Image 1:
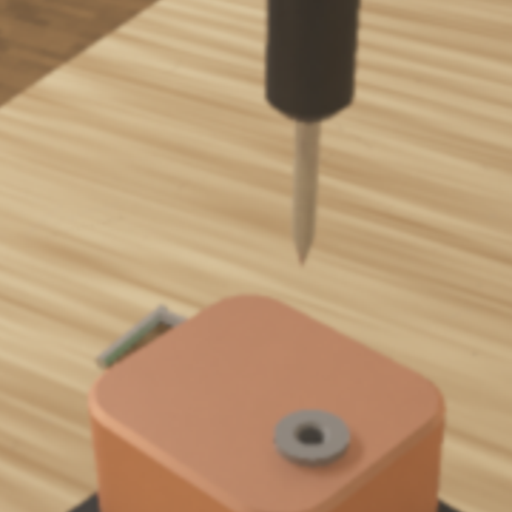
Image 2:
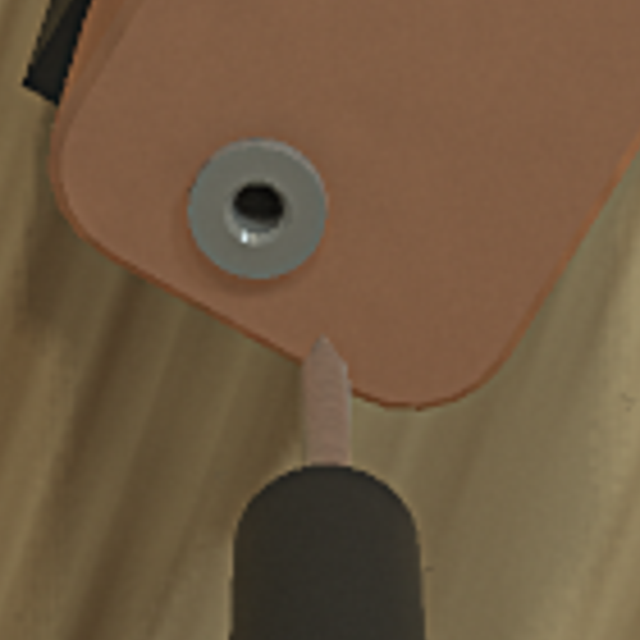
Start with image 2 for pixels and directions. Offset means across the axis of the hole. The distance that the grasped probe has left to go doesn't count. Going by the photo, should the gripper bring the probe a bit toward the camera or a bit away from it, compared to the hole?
A bit away from the camera, 3.4 mm.
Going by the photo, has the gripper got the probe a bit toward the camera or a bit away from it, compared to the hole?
A bit toward the camera, 3.4 mm.
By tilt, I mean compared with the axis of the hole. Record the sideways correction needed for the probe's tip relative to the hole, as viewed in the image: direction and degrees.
Right, 2°
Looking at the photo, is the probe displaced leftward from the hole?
No
